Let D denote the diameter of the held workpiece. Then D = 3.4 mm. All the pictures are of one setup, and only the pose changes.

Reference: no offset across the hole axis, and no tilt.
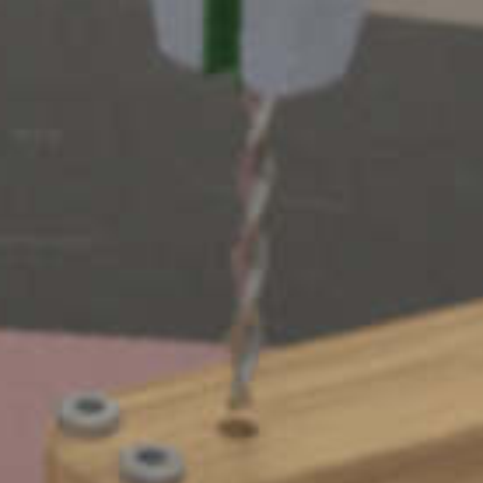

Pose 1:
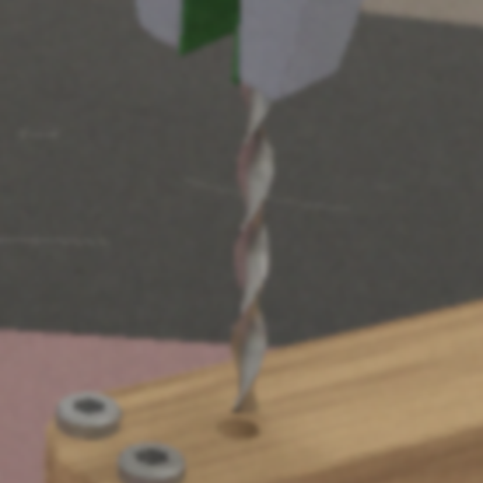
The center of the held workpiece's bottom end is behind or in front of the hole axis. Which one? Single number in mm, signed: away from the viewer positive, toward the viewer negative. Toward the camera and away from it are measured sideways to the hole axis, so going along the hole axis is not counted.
+3.1
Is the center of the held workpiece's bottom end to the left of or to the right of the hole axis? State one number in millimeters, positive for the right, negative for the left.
+0.6

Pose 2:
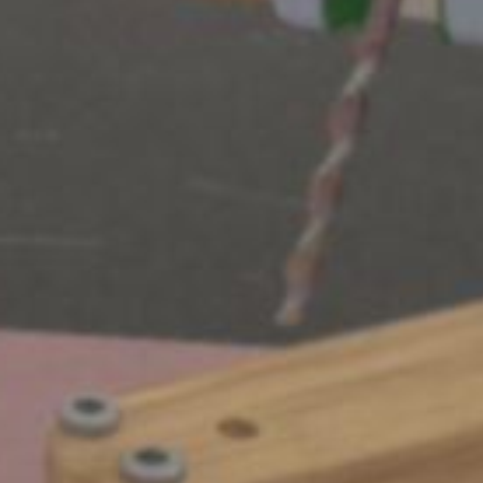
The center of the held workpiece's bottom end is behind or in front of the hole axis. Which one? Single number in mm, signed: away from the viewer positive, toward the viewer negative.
+5.3
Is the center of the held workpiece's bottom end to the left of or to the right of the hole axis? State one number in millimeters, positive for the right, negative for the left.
+4.0

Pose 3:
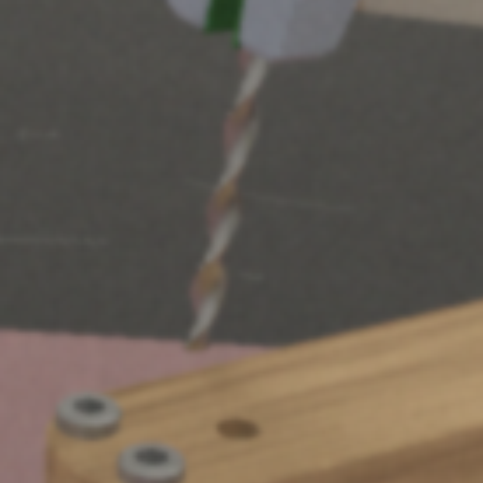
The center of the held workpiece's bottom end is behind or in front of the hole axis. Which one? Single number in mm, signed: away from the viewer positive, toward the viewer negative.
+15.9
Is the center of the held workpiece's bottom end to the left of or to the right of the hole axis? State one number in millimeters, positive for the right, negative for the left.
-4.6

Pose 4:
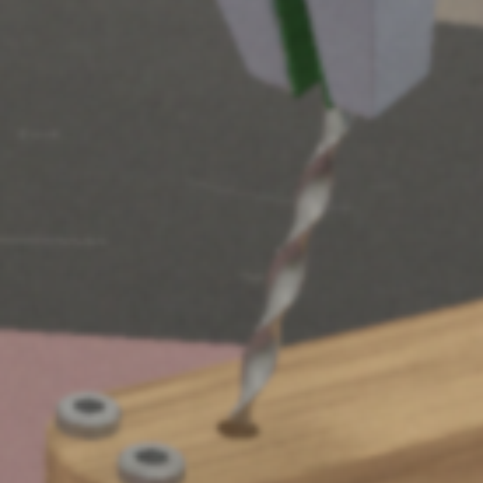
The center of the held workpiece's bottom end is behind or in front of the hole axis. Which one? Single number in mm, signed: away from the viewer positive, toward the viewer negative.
+0.1
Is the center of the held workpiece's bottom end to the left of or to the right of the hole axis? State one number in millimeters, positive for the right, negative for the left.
+0.1

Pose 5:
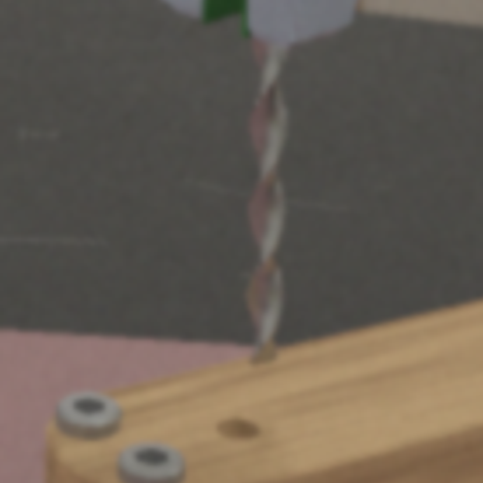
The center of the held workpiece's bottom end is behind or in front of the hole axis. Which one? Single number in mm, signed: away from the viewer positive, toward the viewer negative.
+2.2
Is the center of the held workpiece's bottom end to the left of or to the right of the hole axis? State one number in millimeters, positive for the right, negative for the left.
+2.0

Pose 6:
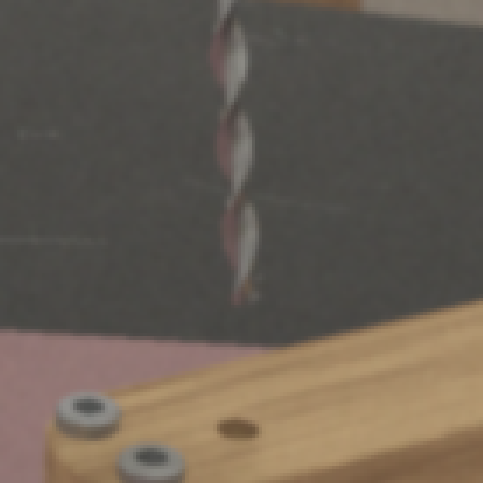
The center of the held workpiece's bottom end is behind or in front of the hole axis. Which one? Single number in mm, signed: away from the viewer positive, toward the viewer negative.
+1.1
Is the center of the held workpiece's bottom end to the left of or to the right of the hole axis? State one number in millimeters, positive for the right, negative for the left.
-0.2

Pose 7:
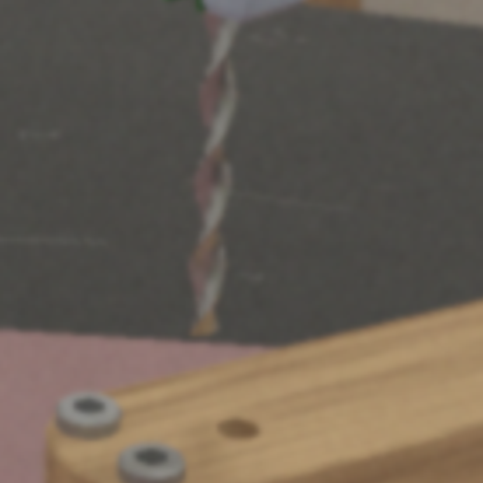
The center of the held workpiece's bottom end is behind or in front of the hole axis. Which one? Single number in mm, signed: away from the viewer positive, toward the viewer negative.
+2.5
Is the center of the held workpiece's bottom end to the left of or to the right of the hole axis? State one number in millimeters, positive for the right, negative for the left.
-3.9
